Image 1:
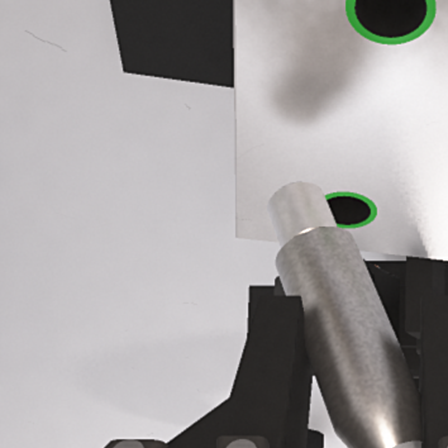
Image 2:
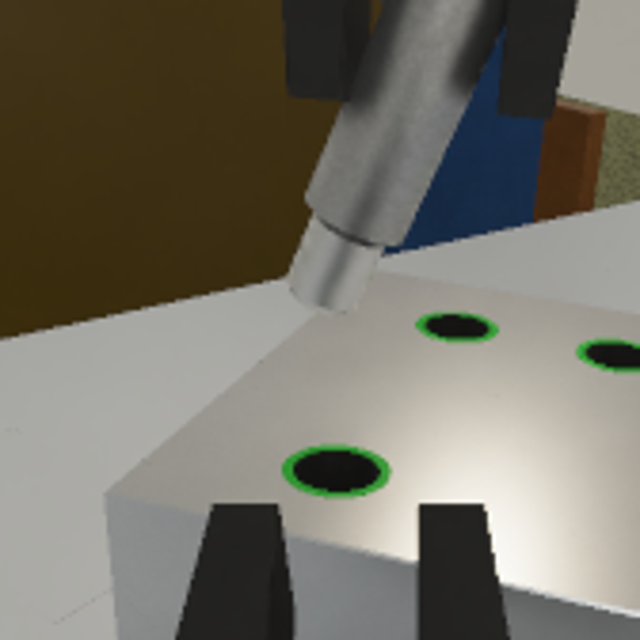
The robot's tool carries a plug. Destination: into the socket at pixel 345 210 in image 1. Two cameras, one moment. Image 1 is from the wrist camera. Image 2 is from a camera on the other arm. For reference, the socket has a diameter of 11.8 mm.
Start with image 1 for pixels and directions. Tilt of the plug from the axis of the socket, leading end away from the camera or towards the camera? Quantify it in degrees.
Away, 4°

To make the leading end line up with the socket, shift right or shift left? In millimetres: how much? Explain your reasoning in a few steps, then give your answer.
Leading end at [292, 195], socket at [345, 210]
Gap along the axis ≈ 14.1 mm
Pushed straight in, it lands at [298, 138]
Its miss has a component of 51.9 px left
Scale that way ≈ 4.66 px/mm
Offset = 51.9 / 4.66 = 11.1 mm
So: Right, 11.1 mm

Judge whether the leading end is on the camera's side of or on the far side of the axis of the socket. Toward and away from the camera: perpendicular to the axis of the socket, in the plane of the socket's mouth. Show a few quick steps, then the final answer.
Image 1: leading end at [292, 195], socket at [345, 210]
Image 2: leading end at [317, 301], socket at [336, 470]
Let g be the gap along the axis, d the offset away from image 1's camera, and s the offset to the right in image 1
s ≈ -11.1 mm
In image 1 it looks -2.3 mm out along the axis: 0.82 g + 0.57 d + 0.02 s = -2.3
In image 2 it looks 24.9 mm out along the axis: 0.87 g - 0.46 d - 0.14 s = 24.9
Solving: g = 14.1 mm, d = -24.0 mm
So: Camera's side
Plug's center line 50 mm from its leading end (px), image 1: [384, 430]
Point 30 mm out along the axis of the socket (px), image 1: [340, 327]
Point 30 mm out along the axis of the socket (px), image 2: [343, 254]
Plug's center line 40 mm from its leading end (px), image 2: [432, 40]
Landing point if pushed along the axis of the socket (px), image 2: [315, 388]

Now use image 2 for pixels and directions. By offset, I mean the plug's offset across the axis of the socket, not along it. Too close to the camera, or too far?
Too far.
